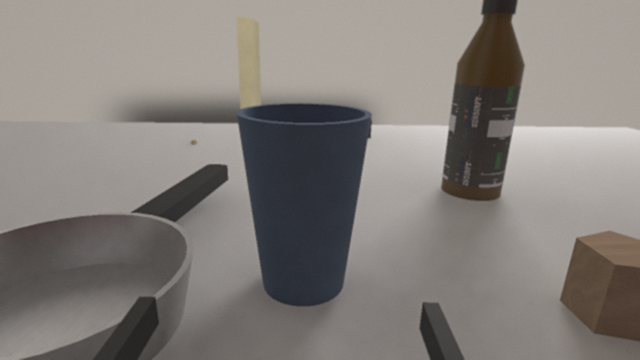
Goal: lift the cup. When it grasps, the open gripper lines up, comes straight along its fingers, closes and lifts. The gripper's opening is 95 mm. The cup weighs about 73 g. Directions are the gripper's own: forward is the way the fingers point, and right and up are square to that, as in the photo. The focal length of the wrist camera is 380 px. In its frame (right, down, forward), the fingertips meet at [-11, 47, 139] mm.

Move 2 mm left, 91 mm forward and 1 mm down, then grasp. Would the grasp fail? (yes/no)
no

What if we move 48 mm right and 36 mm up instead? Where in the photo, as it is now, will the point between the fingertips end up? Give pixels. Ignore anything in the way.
[433, 224]
